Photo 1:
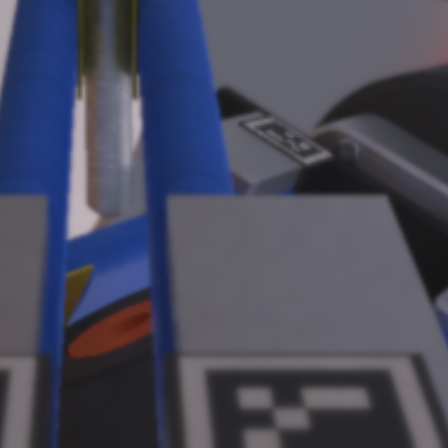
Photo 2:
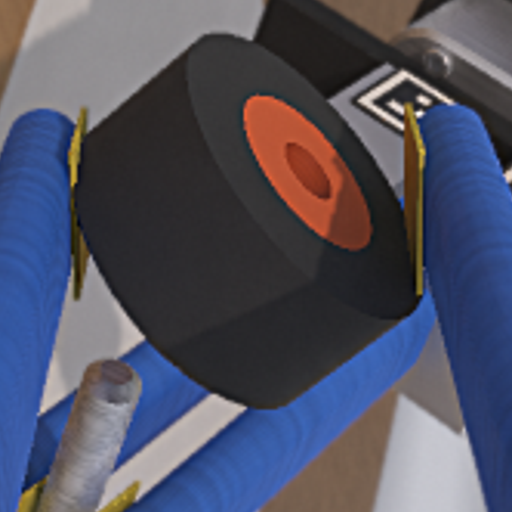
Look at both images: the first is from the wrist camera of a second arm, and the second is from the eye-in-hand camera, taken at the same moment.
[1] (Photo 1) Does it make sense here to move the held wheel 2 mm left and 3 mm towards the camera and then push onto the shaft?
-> Not yet. That move goes the wrong way. Swing the held wheel's back end 22° left and 20° away from the camera, pivoting on its leading end. Move the held wheel 2 mm left and 3 mm away from the camera. Then guide it straight on.
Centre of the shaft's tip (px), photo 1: (109, 211)
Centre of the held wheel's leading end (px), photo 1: (127, 324)
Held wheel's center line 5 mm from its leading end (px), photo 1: (141, 360)
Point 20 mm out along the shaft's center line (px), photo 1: (111, 342)
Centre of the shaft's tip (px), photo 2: (116, 371)
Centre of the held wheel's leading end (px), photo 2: (188, 265)
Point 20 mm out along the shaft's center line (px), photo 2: (166, 230)
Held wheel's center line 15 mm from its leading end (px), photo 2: (295, 181)
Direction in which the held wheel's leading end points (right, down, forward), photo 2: [-0.71, 0.61, 0.34]
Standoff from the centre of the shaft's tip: 15 mm
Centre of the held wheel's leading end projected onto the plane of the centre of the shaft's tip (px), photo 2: (149, 371)
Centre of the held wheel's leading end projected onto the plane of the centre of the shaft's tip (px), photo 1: (126, 222)
